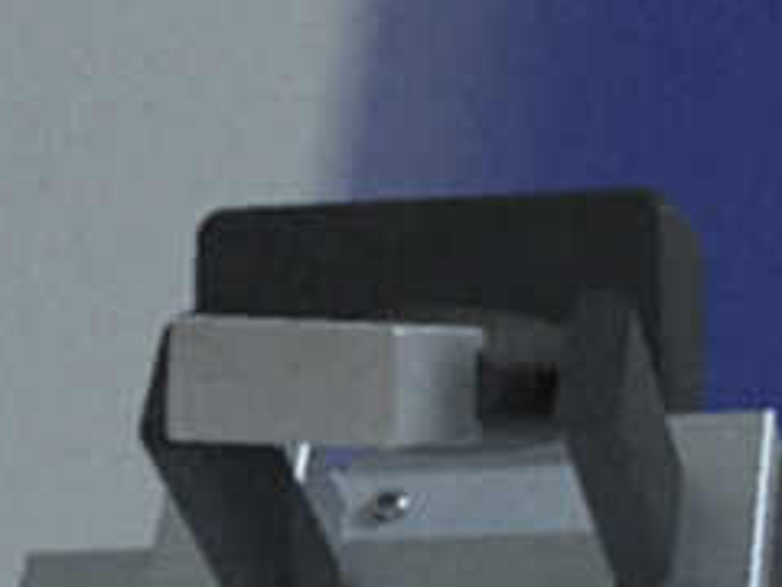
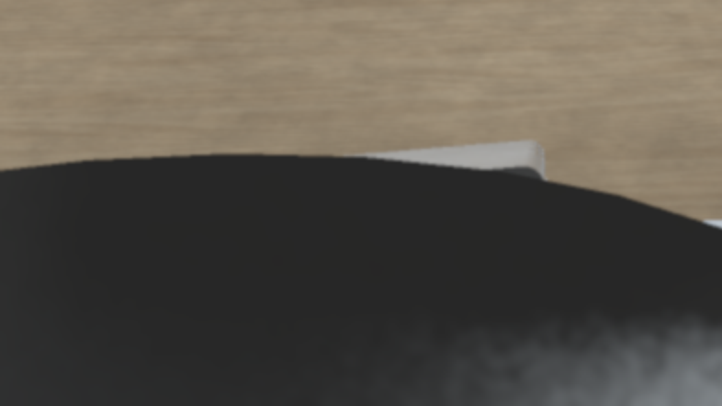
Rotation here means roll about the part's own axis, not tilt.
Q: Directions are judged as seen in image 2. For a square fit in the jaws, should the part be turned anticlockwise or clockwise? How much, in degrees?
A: 4.8 degrees clockwise

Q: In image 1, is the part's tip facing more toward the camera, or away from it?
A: Toward
